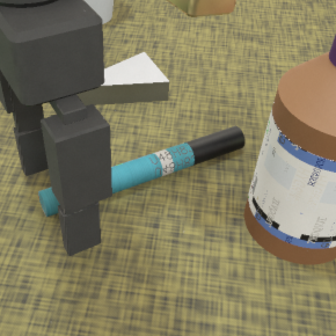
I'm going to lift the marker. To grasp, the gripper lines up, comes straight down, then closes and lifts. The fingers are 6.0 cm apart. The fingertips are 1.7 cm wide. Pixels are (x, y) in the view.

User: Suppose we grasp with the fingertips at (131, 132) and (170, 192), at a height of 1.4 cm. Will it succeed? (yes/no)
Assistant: no
